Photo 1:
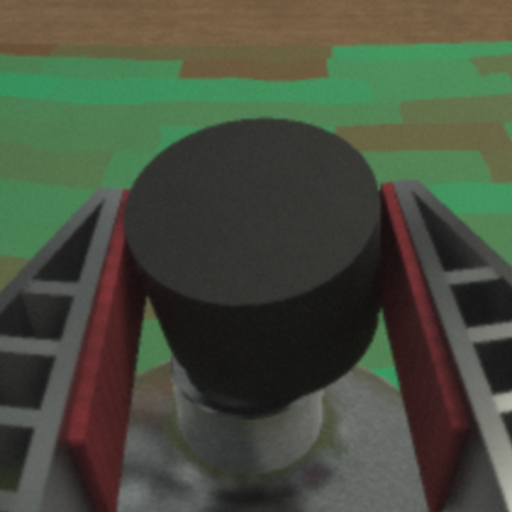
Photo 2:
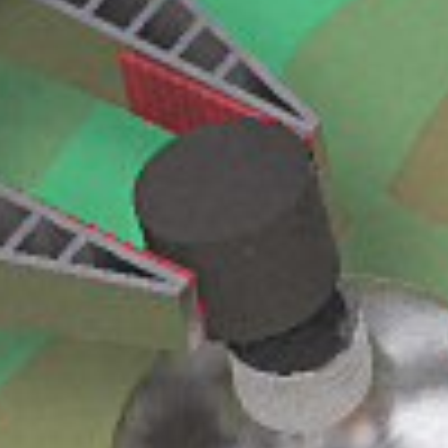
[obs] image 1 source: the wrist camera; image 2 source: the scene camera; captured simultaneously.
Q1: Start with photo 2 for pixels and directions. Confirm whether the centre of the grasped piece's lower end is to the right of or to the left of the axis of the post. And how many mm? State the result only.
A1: Left, 3.8 mm
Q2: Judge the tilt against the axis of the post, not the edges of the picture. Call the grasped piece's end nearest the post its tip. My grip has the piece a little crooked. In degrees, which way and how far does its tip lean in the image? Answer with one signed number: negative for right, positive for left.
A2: -4°
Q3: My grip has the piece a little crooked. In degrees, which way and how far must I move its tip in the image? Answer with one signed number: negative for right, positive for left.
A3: 4°
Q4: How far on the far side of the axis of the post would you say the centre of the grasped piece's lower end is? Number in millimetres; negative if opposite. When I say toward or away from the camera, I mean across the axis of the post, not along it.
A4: -0.5
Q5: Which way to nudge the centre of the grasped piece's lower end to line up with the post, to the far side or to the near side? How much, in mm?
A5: Far side, 0.5 mm
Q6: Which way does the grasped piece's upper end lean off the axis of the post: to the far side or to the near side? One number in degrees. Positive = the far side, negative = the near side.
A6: 11
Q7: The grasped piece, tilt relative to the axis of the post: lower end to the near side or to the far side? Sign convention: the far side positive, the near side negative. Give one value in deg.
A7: -11
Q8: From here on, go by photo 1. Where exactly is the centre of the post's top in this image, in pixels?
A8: x=246, y=359
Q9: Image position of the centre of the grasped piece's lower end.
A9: x=270, y=310
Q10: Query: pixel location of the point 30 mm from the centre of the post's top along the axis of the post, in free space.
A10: x=234, y=158
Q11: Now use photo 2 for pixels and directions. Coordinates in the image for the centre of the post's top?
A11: x=292, y=320
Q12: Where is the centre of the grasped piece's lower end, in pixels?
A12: x=253, y=280
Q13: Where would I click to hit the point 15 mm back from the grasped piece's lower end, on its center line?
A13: x=227, y=197
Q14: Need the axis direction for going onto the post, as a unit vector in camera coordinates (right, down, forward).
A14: [0.03, 0.70, 0.72]
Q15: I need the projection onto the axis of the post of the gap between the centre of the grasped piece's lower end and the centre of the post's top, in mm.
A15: 11.1 mm
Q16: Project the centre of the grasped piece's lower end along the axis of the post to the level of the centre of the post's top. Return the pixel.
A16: x=265, y=330
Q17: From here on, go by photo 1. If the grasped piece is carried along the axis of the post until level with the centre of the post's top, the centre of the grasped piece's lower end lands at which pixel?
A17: x=272, y=372
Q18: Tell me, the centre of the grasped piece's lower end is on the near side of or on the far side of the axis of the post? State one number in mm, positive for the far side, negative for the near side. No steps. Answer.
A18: -2.3
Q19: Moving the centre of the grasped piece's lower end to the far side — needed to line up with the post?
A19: Yes
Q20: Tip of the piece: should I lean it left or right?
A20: Left.
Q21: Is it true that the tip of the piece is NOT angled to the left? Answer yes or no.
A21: yes
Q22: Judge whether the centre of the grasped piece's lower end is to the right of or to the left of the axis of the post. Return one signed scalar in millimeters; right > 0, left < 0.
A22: 3.0
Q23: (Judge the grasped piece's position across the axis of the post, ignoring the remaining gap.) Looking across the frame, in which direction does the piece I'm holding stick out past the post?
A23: To the right.
